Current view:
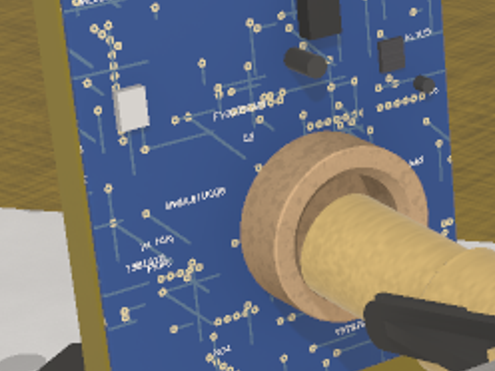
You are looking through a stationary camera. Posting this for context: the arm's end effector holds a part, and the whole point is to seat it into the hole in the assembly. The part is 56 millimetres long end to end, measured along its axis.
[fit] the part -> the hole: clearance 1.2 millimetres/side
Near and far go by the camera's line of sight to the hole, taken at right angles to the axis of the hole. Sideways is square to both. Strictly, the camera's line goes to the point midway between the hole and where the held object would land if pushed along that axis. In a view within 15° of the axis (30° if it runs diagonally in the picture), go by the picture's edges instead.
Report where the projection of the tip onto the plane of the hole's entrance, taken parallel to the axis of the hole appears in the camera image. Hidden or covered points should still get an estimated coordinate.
[332, 239]
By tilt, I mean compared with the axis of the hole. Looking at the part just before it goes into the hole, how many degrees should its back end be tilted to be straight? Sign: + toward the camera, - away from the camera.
+12°
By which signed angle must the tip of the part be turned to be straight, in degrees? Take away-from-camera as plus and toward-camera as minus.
+12°
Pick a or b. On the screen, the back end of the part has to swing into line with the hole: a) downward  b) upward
b
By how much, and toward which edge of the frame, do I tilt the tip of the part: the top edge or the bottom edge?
2° toward the bottom edge
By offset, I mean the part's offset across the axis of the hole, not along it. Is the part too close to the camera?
Yes.
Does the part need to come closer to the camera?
No.
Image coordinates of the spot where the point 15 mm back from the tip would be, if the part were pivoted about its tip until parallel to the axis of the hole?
[386, 266]
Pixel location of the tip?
[343, 244]
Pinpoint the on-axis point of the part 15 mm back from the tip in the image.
[395, 273]
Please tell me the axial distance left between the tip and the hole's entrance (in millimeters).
4
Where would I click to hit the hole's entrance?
[354, 235]
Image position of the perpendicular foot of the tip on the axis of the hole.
[365, 240]
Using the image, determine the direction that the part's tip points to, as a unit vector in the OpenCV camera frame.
[-0.74, -0.38, 0.56]
